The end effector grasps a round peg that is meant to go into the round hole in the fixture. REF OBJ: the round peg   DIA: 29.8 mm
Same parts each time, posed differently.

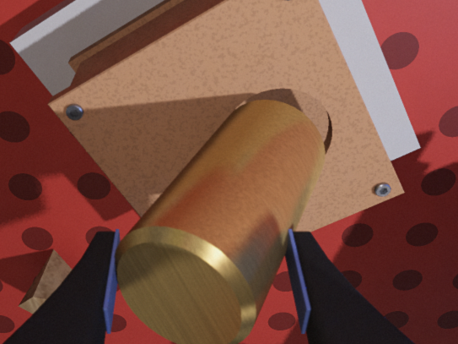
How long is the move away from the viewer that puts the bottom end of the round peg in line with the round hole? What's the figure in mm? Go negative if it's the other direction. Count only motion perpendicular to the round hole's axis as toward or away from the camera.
1.4

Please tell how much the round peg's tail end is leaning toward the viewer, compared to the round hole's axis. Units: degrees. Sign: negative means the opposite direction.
10

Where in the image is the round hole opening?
(277, 138)

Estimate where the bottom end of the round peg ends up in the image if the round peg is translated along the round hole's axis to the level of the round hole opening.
(269, 136)

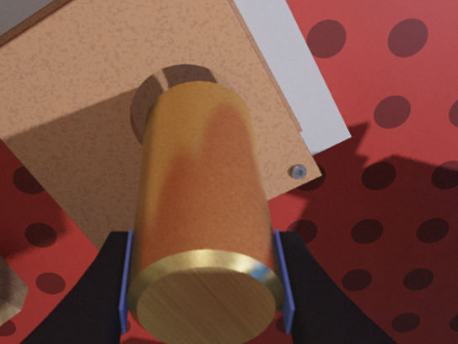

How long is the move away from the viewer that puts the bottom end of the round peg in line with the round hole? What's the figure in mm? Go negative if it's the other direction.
-0.8

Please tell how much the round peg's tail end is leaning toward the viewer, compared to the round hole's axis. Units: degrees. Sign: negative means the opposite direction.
-8

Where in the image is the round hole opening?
(185, 117)

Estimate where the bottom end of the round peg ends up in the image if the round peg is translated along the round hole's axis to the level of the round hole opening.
(198, 119)

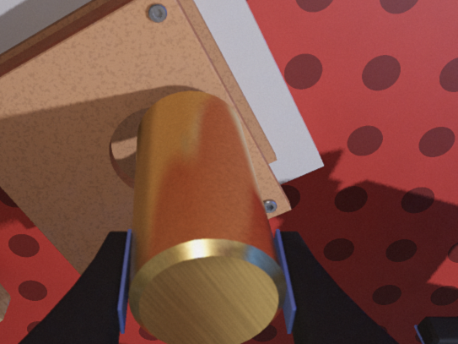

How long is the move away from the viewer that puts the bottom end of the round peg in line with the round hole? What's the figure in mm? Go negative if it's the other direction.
8.4

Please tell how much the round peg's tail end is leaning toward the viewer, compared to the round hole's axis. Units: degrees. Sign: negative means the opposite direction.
-1

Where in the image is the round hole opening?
(162, 154)

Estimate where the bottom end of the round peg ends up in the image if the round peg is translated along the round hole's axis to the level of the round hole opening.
(189, 130)

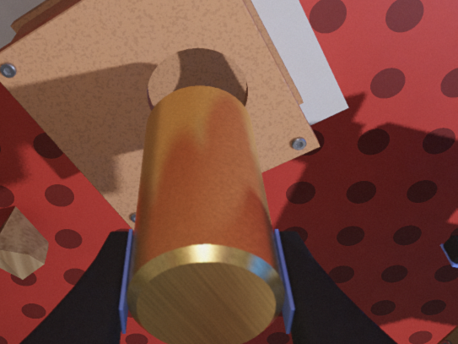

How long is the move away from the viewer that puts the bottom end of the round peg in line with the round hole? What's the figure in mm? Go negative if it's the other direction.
0.0

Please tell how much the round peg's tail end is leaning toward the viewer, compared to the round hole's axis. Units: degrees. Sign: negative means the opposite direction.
0

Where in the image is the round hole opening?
(197, 95)

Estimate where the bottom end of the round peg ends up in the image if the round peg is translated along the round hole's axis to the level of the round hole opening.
(197, 95)

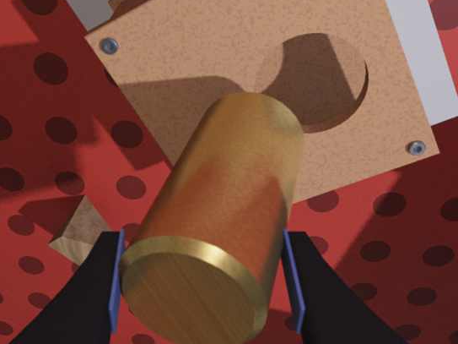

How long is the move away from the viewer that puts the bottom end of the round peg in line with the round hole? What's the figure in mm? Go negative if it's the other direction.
-7.5

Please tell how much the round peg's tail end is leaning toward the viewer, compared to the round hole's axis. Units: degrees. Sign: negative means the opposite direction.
3

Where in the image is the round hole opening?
(310, 86)

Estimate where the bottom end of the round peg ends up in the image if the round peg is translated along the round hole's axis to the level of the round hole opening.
(251, 115)

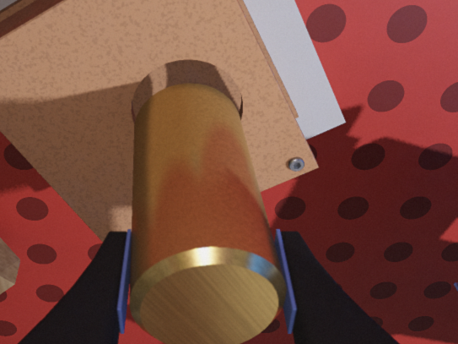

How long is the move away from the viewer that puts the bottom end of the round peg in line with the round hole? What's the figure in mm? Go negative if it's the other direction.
-3.1

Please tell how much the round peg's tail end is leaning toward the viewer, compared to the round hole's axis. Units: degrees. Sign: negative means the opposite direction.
-1

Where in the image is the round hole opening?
(187, 111)

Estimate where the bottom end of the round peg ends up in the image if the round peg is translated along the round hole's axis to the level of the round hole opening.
(186, 120)

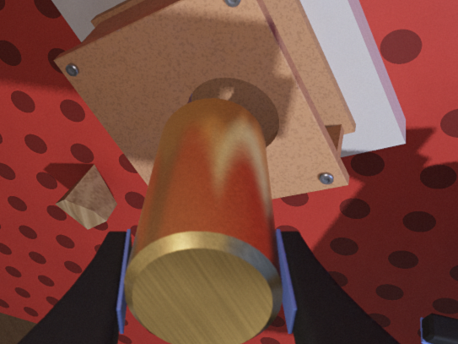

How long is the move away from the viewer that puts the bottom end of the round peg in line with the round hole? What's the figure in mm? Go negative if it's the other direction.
9.4

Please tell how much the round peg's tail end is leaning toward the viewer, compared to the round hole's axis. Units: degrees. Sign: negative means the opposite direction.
16

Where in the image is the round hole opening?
(232, 118)

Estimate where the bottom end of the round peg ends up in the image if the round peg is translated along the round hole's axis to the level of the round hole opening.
(233, 94)

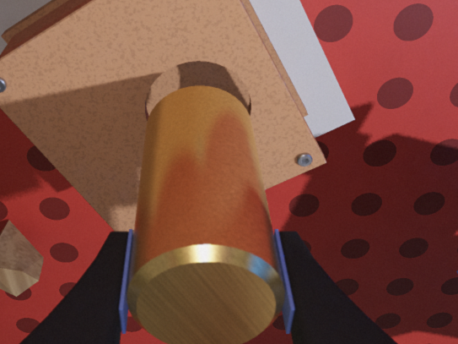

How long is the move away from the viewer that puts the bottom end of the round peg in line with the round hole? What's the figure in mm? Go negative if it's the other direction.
-0.5

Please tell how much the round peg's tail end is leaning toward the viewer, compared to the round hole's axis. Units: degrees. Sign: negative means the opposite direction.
0

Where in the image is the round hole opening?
(198, 110)

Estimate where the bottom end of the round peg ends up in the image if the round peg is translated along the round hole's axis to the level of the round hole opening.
(198, 111)
